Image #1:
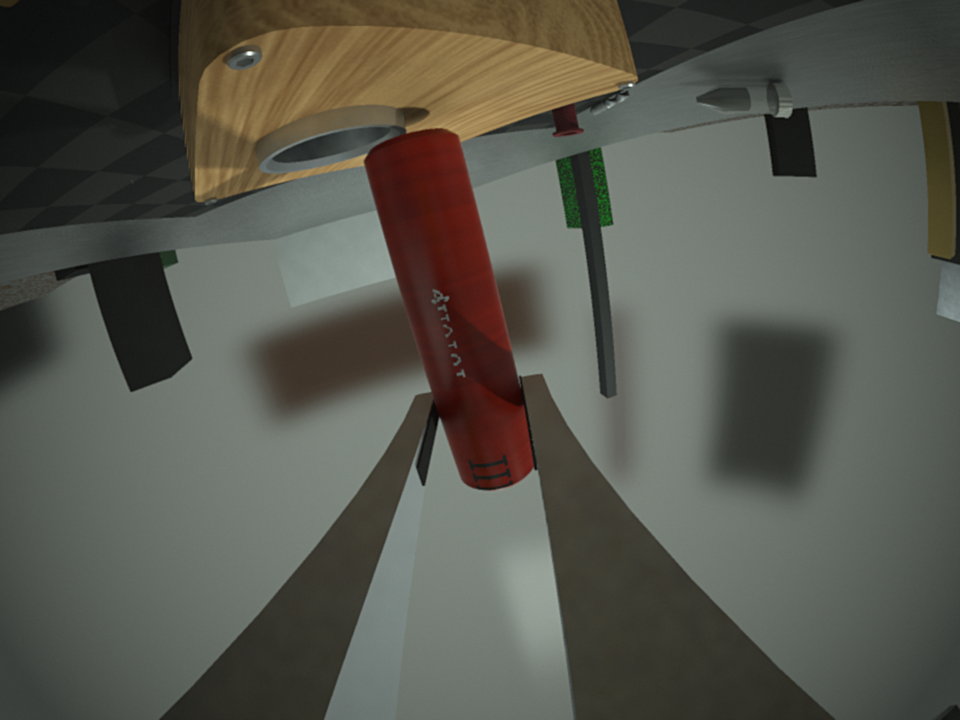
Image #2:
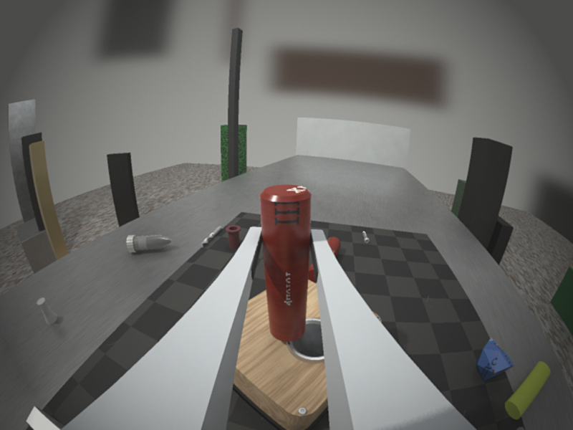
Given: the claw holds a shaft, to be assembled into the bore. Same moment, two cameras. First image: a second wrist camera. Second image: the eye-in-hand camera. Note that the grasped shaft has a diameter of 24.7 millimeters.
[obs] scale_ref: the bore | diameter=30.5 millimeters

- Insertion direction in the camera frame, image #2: [-0.04, 0.93, 0.37]
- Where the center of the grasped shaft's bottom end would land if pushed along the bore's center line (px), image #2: (287, 331)
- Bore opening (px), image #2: (313, 337)

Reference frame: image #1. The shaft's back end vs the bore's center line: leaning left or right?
Right
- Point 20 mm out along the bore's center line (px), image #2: (317, 319)

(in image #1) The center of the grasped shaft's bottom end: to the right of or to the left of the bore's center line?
Right

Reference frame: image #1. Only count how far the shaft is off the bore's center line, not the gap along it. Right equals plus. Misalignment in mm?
19.0 mm
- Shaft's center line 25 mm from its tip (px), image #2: (287, 305)
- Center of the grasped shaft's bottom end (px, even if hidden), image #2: (287, 329)
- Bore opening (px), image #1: (332, 150)
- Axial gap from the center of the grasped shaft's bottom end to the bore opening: 0.0024 m
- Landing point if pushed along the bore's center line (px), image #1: (407, 133)
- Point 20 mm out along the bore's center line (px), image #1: (349, 225)

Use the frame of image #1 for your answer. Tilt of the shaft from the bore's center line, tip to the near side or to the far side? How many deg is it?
1° to the far side
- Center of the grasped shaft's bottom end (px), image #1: (409, 141)
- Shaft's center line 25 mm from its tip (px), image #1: (433, 234)

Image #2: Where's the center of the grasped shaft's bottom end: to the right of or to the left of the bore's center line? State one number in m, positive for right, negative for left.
-0.0188

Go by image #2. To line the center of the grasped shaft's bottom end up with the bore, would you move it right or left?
Right
